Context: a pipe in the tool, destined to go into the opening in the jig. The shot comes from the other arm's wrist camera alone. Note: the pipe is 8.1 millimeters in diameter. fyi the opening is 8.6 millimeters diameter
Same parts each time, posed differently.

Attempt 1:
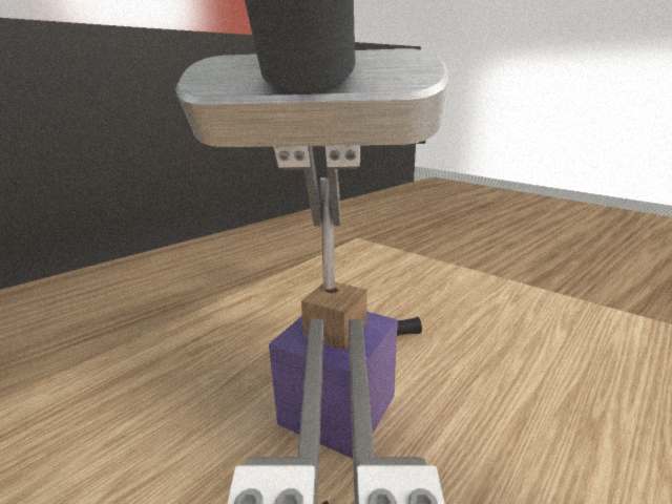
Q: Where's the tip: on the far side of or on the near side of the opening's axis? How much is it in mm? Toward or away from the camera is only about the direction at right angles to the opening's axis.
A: 1 mm to the far side
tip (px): (329, 286)
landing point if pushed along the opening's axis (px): (329, 289)

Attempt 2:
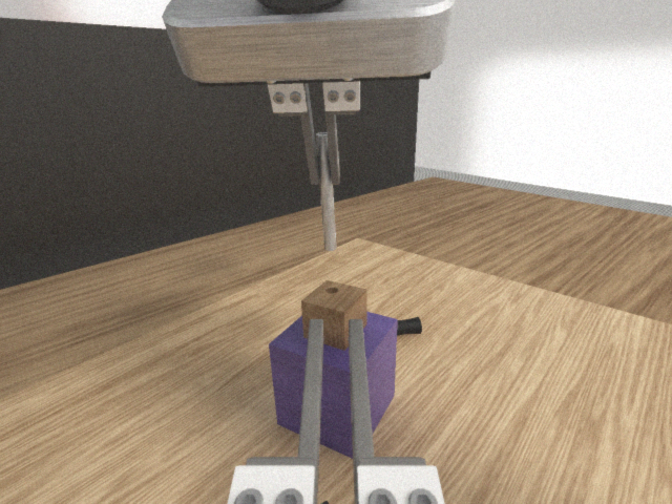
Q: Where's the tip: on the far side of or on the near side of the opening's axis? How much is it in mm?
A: 3 mm to the far side
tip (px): (330, 248)
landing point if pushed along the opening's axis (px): (331, 287)

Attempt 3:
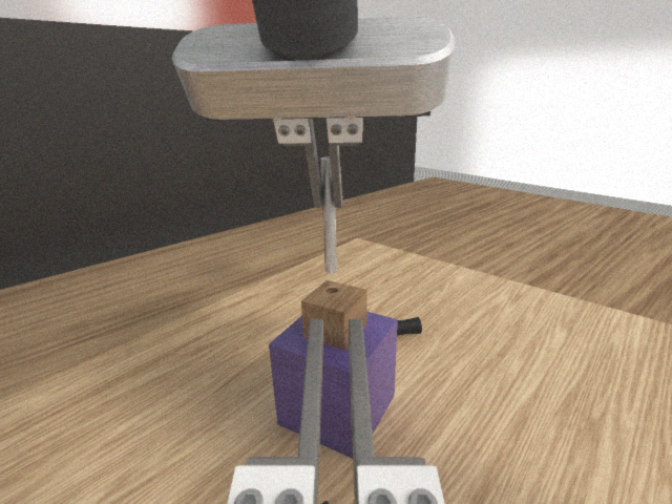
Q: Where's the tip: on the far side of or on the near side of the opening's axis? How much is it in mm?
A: 0 mm
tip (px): (331, 270)
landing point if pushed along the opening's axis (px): (331, 289)

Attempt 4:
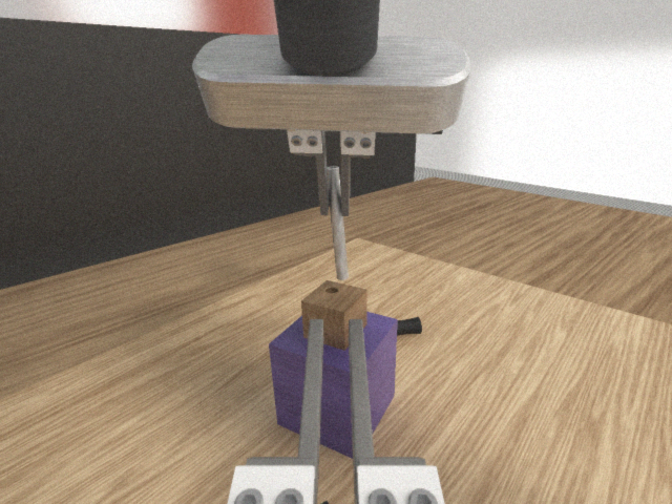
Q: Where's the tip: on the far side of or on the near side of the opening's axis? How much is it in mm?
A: 1 mm to the far side
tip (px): (342, 277)
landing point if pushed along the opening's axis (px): (342, 288)

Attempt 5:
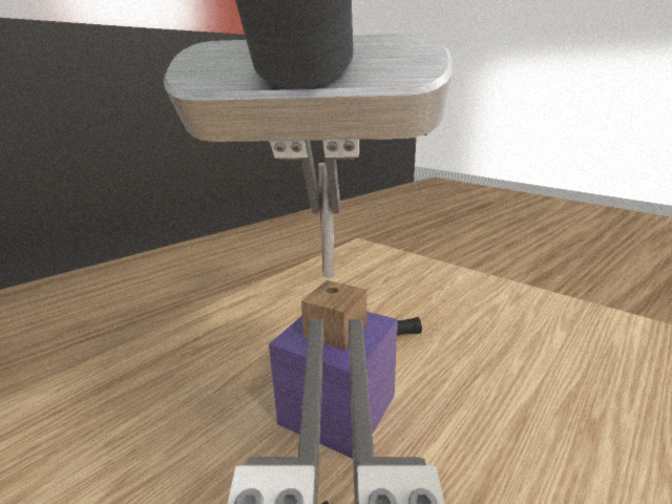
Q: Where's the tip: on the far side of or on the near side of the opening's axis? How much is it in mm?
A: 0 mm
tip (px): (328, 275)
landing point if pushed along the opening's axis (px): (329, 289)

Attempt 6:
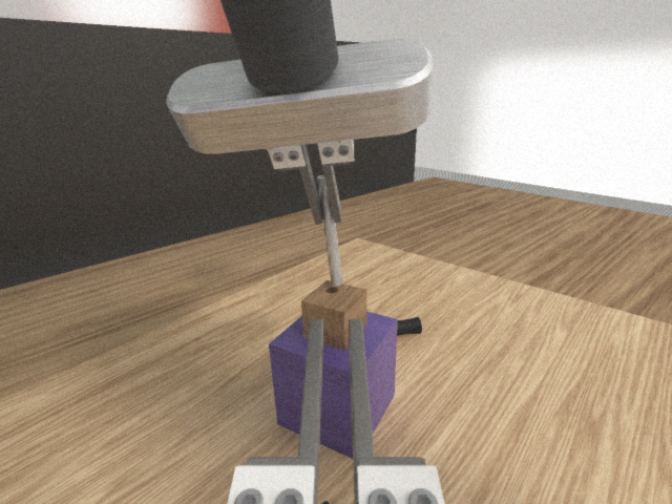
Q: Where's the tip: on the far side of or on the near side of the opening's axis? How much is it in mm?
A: 3 mm to the far side
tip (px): (337, 283)
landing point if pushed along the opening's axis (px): (337, 287)

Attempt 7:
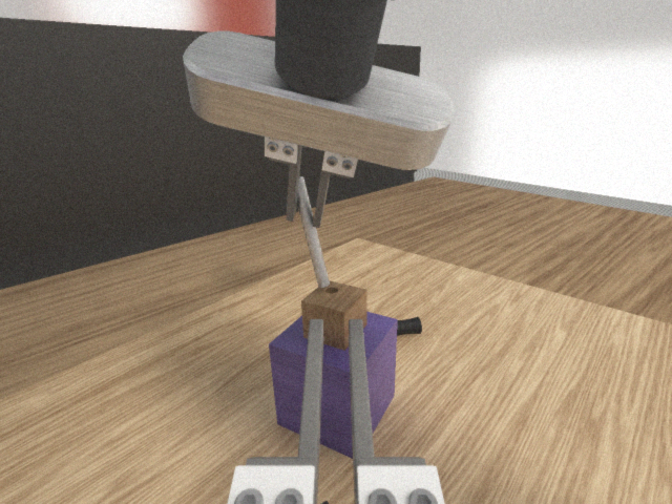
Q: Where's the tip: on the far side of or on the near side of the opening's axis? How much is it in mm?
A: 1 mm to the far side
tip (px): (323, 284)
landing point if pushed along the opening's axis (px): (324, 289)
